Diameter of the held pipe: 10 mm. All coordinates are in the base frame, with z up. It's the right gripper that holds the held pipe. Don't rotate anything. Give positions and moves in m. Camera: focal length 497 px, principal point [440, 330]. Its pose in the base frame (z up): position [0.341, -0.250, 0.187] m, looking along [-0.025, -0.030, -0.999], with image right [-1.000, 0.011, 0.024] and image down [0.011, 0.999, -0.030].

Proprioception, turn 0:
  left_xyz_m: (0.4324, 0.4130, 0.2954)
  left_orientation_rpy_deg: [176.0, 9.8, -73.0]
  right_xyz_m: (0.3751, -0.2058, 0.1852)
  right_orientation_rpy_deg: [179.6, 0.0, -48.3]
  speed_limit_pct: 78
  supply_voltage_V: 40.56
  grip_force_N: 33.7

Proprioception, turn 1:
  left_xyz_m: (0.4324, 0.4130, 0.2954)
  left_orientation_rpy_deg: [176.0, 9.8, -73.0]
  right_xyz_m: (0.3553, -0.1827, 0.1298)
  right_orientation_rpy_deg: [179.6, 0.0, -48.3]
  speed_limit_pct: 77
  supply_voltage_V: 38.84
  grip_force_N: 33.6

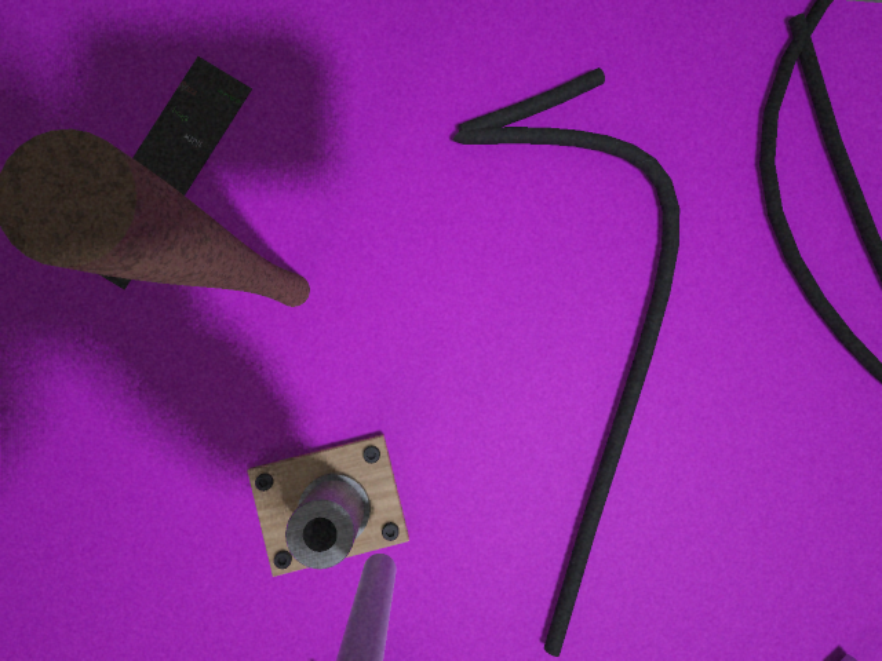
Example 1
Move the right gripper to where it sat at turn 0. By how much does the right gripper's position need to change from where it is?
(0.0198, -0.0231, 0.0554)

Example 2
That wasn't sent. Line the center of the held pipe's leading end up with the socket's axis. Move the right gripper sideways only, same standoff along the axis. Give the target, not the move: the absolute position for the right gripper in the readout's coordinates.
(0.3743, -0.1922, 0.1298)

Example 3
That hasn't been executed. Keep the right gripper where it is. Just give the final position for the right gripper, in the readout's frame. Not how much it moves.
(0.3553, -0.1827, 0.1298)
